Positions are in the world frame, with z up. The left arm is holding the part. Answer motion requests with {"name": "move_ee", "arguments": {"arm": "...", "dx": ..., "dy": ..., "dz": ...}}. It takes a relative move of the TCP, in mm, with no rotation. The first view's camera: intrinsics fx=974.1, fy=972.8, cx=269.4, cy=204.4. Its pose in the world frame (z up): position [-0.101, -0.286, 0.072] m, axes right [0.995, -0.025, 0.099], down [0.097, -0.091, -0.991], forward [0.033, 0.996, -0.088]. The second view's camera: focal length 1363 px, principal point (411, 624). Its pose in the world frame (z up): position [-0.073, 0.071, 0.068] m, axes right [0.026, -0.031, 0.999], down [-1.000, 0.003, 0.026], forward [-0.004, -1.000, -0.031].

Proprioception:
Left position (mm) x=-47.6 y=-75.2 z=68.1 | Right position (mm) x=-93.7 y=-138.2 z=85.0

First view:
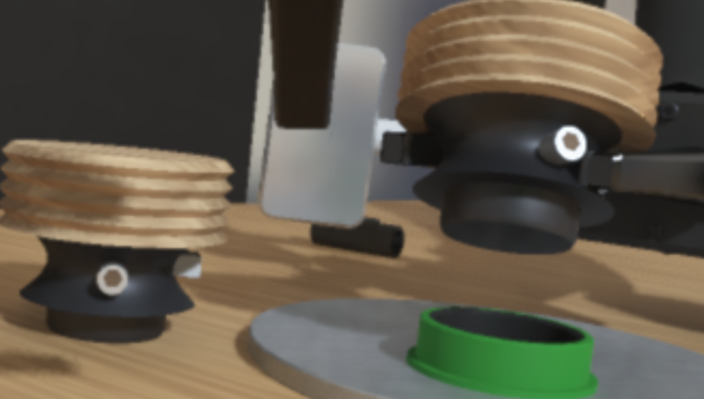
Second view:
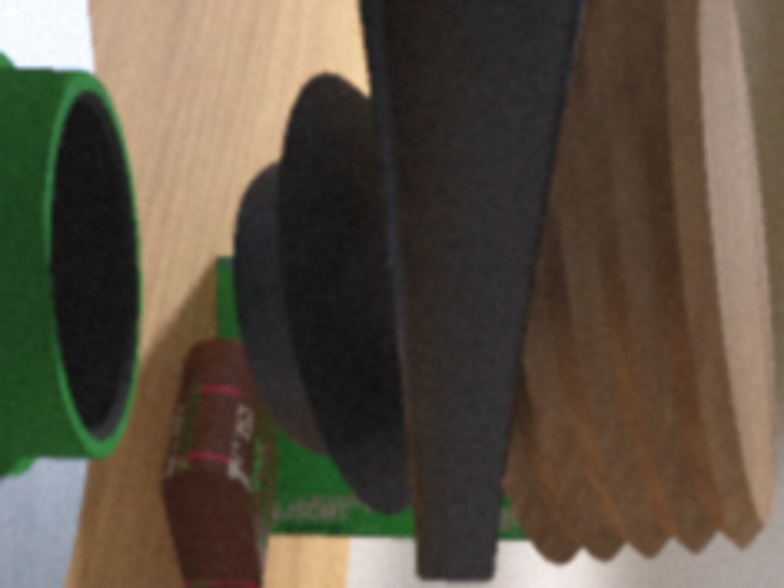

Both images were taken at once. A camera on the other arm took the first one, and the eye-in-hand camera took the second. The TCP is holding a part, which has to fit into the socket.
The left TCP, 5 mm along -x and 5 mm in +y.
{"name": "move_ee", "arguments": {"arm": "left", "dx": -5.0, "dy": 5.0, "dz": 0.0}}
